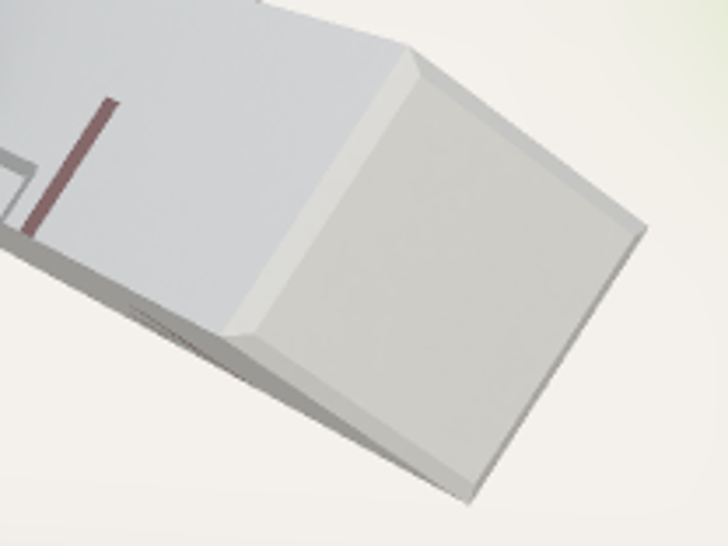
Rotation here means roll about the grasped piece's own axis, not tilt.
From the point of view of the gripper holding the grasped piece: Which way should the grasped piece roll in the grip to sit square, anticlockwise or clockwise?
clockwise
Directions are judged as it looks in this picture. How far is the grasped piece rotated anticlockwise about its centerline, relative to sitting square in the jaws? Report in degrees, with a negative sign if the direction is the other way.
-30
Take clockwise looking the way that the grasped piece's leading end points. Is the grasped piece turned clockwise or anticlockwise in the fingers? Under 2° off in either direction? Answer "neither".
anticlockwise
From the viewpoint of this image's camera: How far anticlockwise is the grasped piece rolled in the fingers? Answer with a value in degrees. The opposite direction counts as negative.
-30
